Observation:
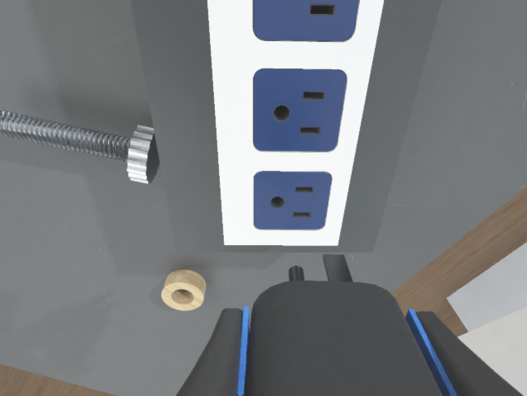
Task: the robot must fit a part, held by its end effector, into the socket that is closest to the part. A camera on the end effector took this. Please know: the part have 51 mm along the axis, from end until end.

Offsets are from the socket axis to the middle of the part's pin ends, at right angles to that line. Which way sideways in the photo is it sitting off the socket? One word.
right
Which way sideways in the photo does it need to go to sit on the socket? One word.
left
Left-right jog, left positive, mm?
3.6 mm
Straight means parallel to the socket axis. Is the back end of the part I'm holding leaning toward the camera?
Yes.
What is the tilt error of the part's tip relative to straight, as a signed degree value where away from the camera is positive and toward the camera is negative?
+5°
